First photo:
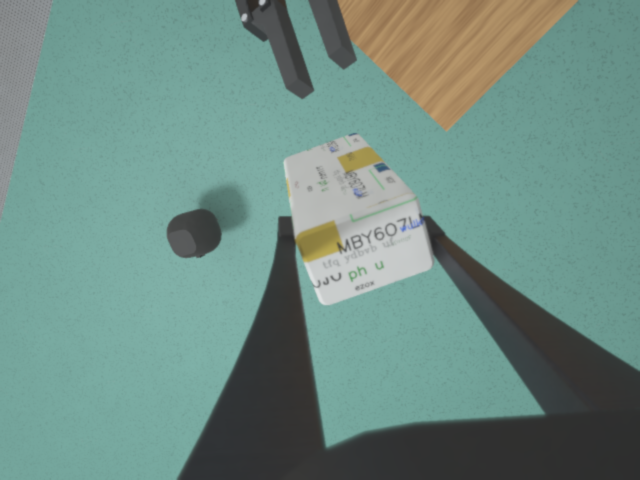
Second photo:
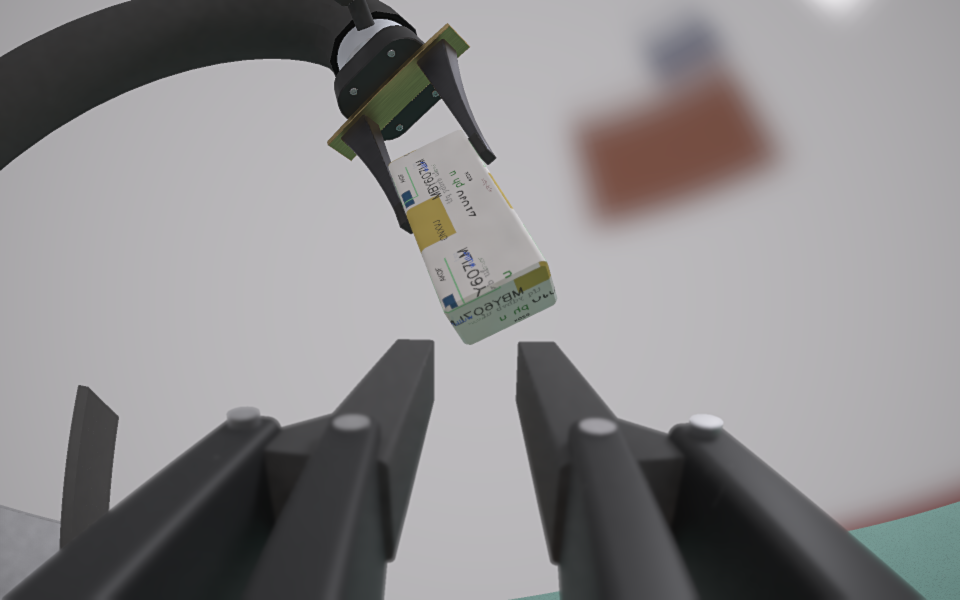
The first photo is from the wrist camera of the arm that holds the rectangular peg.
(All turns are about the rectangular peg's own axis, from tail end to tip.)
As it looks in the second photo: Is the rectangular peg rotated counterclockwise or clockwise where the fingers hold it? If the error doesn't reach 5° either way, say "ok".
Clockwise
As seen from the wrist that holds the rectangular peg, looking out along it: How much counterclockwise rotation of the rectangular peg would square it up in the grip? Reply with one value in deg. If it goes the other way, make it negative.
-21.1
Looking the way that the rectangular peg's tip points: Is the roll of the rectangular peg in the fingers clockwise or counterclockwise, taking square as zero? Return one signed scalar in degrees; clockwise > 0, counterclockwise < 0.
-21.1
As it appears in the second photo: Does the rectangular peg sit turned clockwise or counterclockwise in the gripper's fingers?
Clockwise
